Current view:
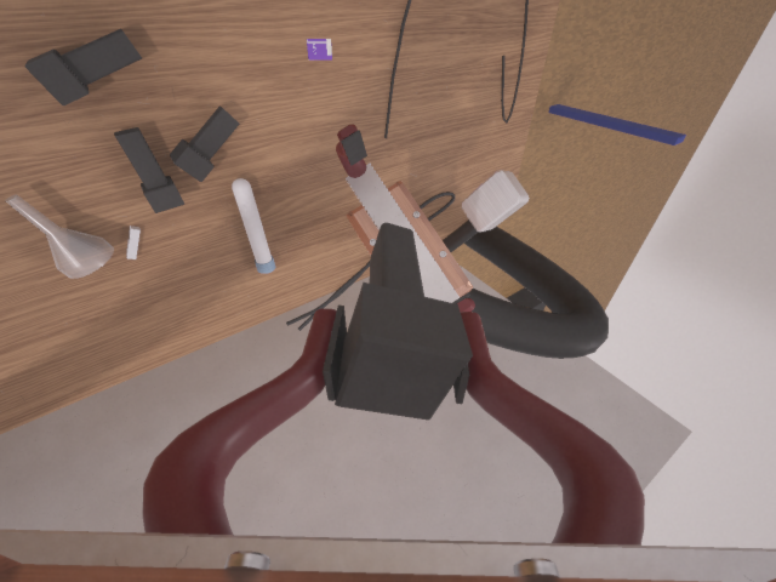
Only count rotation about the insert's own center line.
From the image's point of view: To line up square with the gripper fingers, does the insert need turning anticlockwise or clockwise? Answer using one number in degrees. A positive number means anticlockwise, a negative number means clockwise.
17
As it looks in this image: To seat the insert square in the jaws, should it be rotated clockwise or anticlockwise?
Anticlockwise
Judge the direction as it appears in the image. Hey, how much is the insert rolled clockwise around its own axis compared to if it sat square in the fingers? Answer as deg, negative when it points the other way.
17
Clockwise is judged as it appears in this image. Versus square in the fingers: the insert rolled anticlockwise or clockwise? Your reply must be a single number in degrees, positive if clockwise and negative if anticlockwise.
17
